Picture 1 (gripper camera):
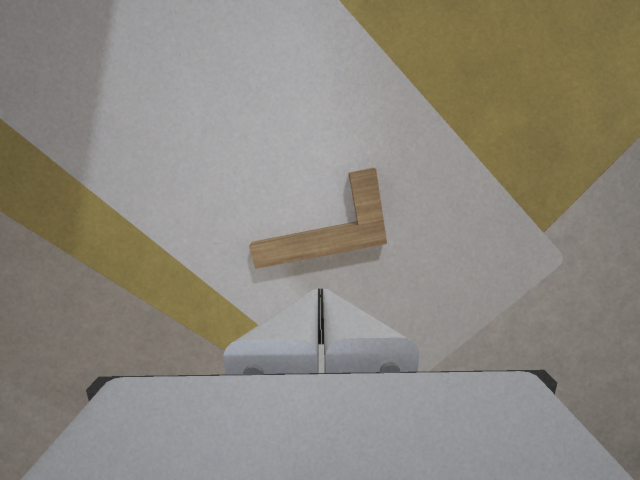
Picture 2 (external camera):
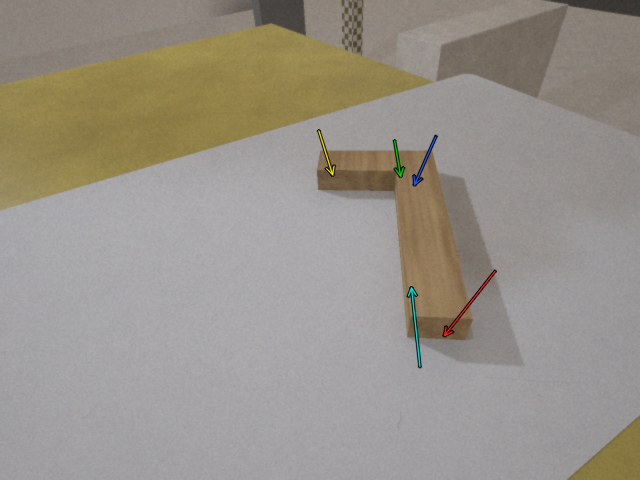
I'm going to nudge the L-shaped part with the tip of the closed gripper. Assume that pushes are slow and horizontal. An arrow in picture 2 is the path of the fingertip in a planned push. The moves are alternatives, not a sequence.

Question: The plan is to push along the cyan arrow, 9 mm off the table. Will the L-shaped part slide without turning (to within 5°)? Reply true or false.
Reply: true

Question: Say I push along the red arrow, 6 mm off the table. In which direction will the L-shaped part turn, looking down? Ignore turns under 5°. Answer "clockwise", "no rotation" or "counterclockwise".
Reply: clockwise

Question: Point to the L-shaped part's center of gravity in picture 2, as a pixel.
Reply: (402, 208)
